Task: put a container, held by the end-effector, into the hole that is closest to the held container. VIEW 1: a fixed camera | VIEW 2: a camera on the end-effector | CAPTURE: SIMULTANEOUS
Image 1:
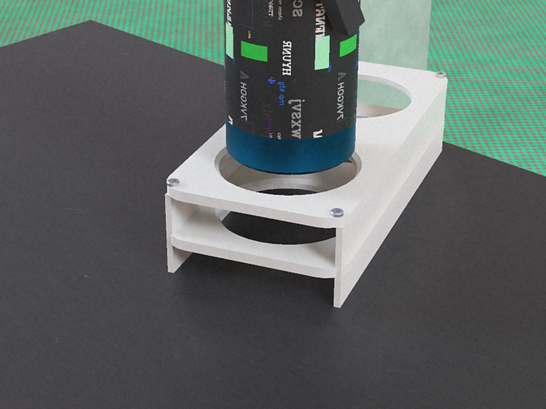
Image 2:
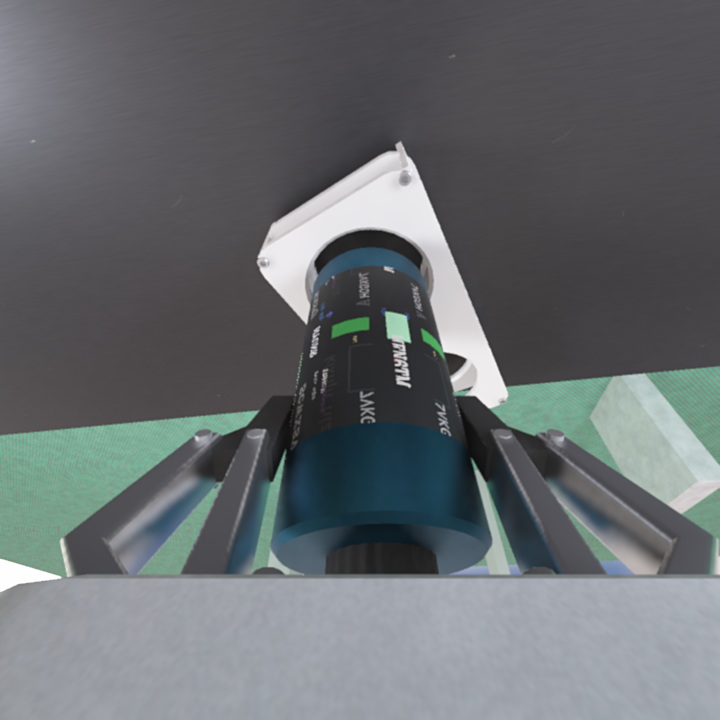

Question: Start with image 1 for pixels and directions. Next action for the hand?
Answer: It's lined up and straight, so slide it straight in.

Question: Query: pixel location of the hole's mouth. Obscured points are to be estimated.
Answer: x=288, y=162

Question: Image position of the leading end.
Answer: x=290, y=148

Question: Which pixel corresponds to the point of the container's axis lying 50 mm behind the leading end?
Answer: x=291, y=48

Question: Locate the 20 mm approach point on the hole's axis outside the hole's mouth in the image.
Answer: x=288, y=123

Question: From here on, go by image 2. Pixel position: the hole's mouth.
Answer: x=369, y=289

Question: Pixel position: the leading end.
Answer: x=369, y=299

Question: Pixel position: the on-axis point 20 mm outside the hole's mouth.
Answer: x=370, y=312

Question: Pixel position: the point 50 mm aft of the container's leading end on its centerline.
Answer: x=372, y=366

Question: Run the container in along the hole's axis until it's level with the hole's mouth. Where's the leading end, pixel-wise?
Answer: x=369, y=292

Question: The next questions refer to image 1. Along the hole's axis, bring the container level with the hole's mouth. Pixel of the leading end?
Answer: x=290, y=161
